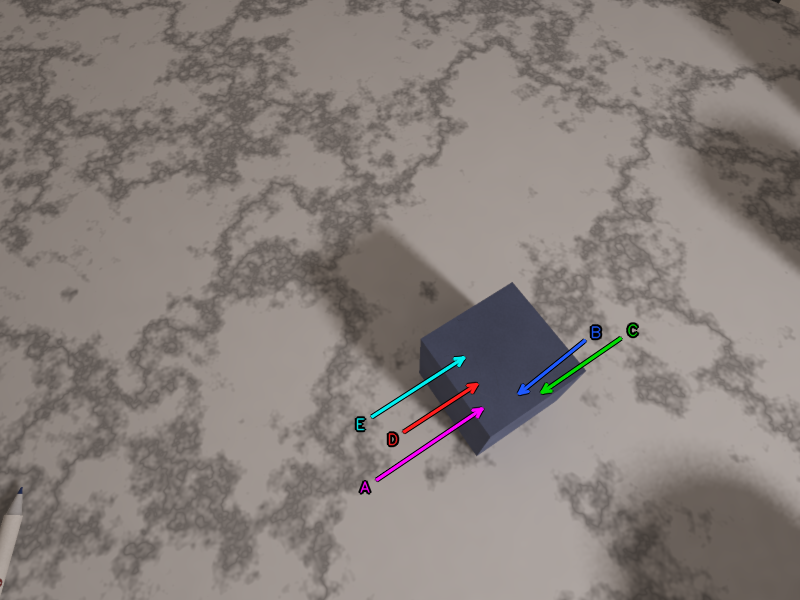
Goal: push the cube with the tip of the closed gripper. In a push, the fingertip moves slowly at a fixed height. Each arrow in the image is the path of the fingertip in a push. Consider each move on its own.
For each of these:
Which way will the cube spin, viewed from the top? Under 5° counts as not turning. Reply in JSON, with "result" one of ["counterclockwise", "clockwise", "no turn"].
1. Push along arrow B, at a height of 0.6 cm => {"result": "clockwise"}
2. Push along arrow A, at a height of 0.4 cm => {"result": "counterclockwise"}
